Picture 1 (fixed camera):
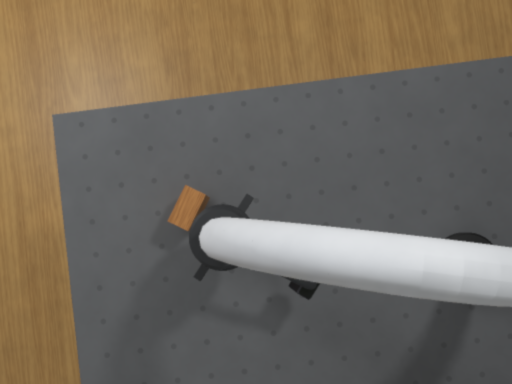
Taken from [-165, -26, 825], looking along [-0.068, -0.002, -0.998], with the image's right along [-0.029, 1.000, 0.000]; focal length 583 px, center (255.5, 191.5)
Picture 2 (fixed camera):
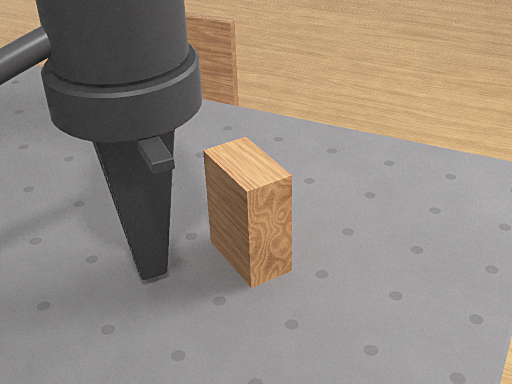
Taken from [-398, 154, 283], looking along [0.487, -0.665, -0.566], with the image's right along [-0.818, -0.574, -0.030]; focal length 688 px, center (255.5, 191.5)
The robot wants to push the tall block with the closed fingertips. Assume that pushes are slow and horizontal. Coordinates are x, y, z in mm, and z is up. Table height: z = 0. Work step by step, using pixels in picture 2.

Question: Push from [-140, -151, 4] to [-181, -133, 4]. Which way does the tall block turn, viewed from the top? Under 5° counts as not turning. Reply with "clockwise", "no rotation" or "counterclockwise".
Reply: Center of mass: [248, 211]
Path: [217, 199] to [248, 232]
Looking along the push, its line passes 9 mm left of the center of mass.
Pushing on the left turns it clockwise.
Answer: clockwise
